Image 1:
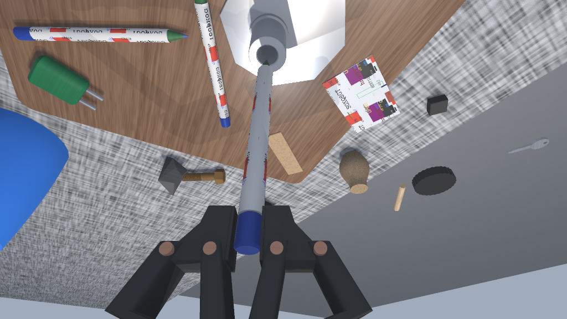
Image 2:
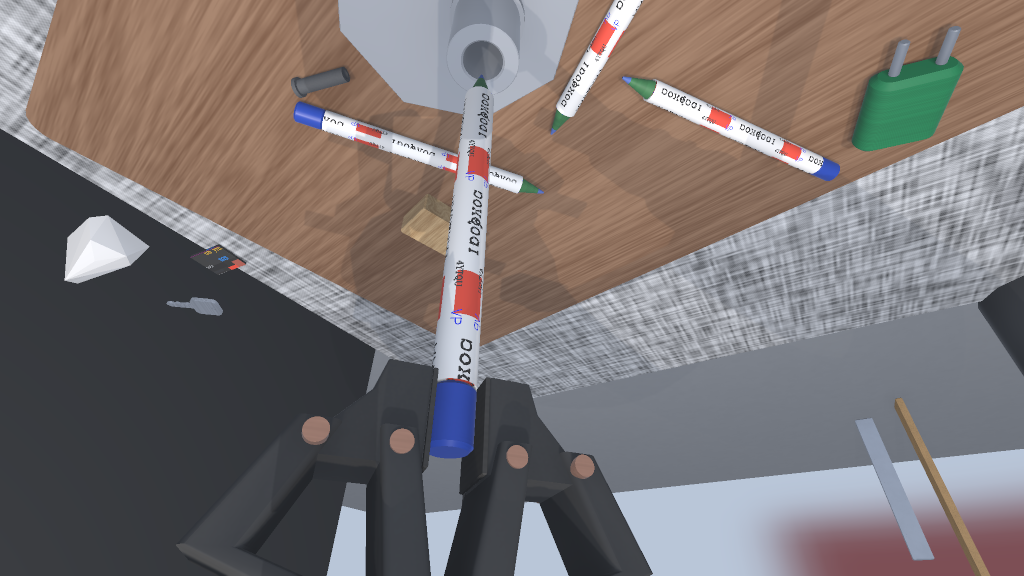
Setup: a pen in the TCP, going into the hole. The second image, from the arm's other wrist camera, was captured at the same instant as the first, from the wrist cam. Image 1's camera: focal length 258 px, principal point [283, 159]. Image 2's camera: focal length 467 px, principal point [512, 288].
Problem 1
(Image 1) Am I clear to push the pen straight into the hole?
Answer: Yes. It's lined up and straight, so guide it straight in.
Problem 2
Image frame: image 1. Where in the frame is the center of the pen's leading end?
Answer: [266, 60]
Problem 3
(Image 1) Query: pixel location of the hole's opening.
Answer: [267, 55]
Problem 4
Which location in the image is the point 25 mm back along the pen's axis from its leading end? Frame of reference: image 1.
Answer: [264, 78]
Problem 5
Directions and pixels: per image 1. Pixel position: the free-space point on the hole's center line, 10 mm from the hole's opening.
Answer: [266, 62]
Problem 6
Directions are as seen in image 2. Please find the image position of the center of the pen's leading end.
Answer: [481, 75]
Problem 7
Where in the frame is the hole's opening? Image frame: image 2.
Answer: [482, 62]
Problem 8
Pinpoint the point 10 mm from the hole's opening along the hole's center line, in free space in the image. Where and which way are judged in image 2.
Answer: [481, 75]
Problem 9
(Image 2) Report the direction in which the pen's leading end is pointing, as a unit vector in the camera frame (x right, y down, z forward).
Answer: [0.01, -0.81, 0.58]
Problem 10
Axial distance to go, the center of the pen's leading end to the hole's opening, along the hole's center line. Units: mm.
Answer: 8.5 mm
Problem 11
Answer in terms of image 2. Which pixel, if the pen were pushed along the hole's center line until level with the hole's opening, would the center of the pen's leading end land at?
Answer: [482, 64]
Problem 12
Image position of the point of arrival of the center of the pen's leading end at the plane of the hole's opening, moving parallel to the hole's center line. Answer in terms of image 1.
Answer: [267, 54]
